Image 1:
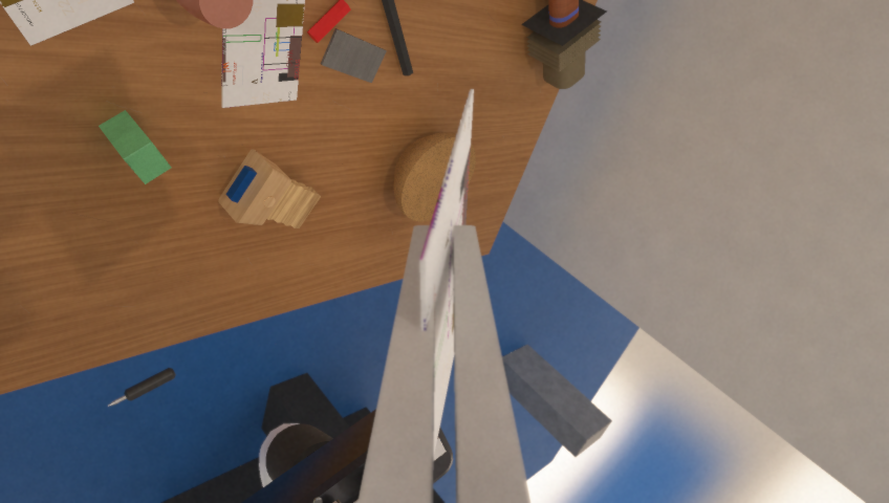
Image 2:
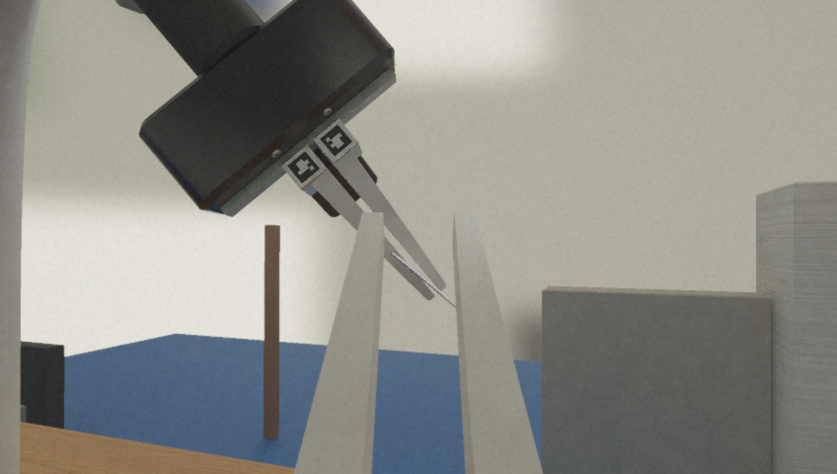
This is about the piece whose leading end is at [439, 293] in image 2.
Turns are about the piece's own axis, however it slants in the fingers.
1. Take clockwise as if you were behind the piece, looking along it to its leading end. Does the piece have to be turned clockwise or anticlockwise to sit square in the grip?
Anticlockwise
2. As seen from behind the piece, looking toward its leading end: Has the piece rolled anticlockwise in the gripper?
No
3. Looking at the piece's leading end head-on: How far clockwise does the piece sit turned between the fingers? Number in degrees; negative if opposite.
-10
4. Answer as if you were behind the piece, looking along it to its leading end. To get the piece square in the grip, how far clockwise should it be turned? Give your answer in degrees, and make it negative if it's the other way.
-10
